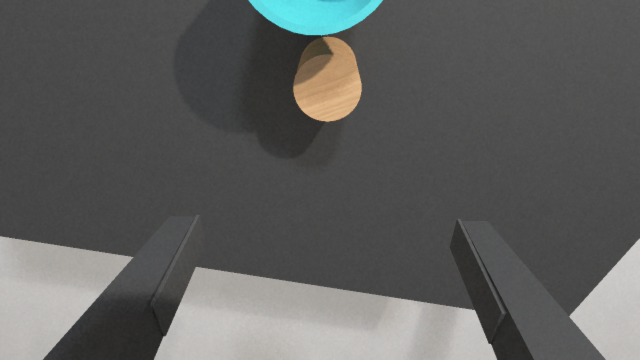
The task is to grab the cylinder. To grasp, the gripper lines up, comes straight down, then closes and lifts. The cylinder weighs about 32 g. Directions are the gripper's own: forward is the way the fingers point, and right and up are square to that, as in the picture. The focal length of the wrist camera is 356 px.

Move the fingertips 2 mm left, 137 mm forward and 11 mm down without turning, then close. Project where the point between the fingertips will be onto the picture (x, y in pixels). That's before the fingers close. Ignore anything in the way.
(326, 103)

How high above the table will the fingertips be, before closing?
25 mm

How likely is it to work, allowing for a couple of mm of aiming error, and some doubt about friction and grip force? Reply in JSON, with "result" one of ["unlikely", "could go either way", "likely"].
{"result": "could go either way"}

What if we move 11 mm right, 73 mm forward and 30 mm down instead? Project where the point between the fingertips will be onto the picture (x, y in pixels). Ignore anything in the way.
(349, 182)

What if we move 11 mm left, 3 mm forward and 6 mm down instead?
(291, 239)

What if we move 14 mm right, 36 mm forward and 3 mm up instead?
(367, 161)

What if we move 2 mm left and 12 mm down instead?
(318, 260)
